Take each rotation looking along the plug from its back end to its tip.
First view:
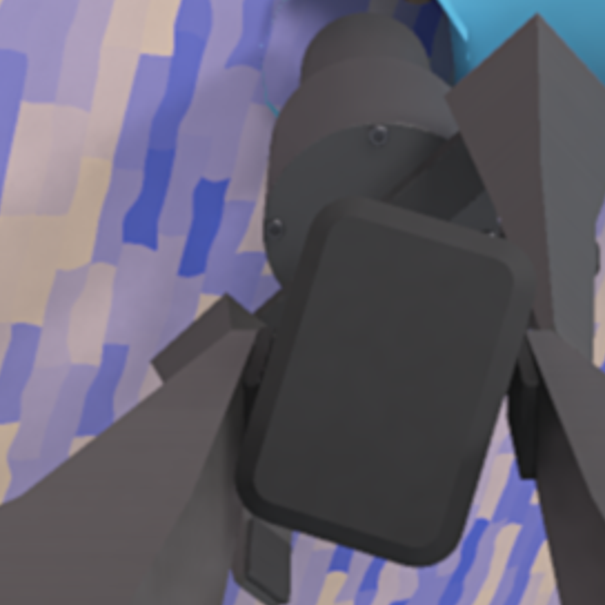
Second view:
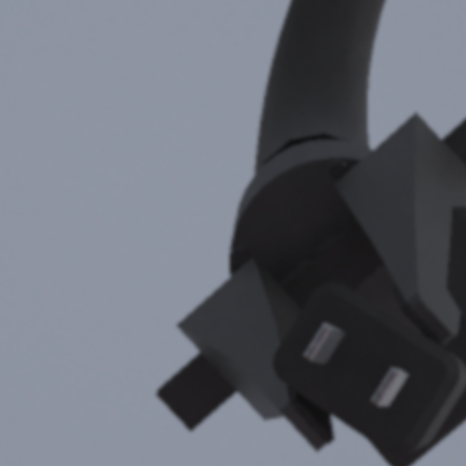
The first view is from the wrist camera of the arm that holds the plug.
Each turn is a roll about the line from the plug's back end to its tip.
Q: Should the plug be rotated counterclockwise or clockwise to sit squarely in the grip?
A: Counterclockwise
